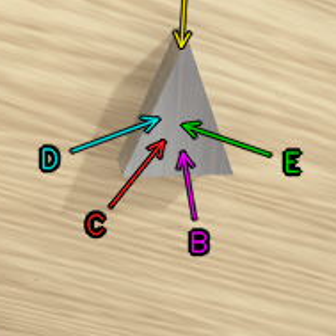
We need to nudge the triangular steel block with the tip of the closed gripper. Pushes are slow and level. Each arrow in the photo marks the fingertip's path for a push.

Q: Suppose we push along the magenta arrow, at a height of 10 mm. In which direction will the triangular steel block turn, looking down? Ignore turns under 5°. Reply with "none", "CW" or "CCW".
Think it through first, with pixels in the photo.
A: The push goes from (194, 218) to (182, 153).
In the photo, it goes mostly up.
The center of mass is at (176, 123).
The push's line passes through the center of mass.
Pushing up, through the center of mass, slides it with almost no turn.
Answer: none
